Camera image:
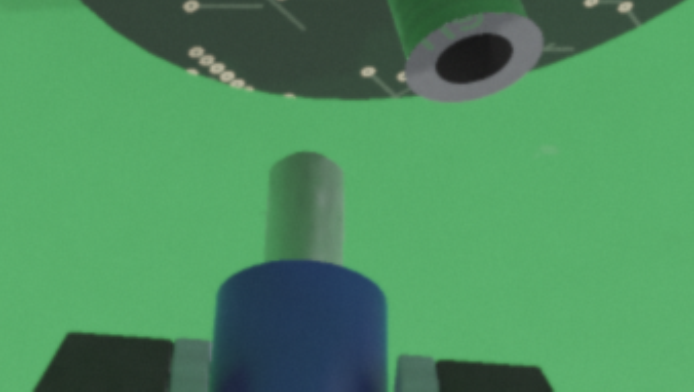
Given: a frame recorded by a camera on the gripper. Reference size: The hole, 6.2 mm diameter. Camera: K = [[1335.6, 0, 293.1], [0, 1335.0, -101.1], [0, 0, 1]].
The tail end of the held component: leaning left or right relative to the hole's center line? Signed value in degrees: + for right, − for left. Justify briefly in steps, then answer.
Tip at (306, 166)
10 mm back along its center line: (302, 290)
If it were straight, that would be at (336, 289)
The difference has a component of 32.5 px left
At about 14.69 px/mm, that's 32.5 / 14.69 = 2.2 mm
Its tail end leans asin(2.2 / 10) = 13° that way, so its tip points right
So: -13

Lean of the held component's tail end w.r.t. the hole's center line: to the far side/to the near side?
near side

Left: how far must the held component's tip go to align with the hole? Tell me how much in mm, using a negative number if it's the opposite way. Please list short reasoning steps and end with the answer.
Tip at (306, 166), hole at (474, 58)
Gap along the axis ≈ 6.2 mm
Pushed straight in, it lands at (291, 98)
Its miss has a component of 186.9 px left
Scale that way ≈ 13.05 px/mm
Offset = 186.9 / 13.05 = 14.3 mm
So: -14.3

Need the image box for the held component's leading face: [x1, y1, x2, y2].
[280, 151, 332, 181]

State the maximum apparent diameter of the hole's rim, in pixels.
80 px

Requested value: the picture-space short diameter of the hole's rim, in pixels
46 px

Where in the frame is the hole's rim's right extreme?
(512, 47)

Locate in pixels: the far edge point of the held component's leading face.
(312, 181)

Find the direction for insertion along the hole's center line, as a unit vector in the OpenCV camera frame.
[-0.19, -0.70, 0.69]

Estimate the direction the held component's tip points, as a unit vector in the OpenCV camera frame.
[0.04, -0.70, 0.71]

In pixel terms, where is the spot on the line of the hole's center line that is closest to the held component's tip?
(497, 123)
